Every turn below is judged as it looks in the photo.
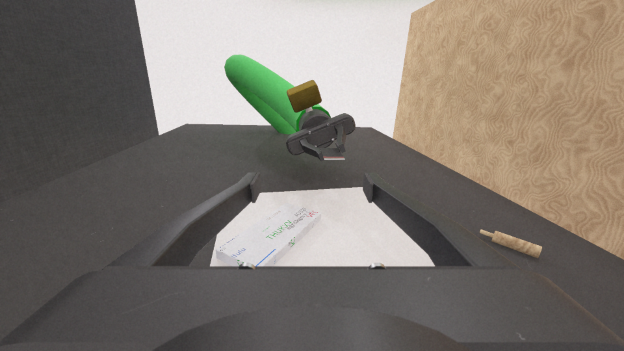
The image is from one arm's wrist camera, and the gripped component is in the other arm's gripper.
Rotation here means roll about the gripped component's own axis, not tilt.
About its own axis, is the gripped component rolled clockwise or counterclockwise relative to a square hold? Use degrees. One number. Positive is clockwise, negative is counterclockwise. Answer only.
23.3
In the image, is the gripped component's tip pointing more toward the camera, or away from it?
Toward
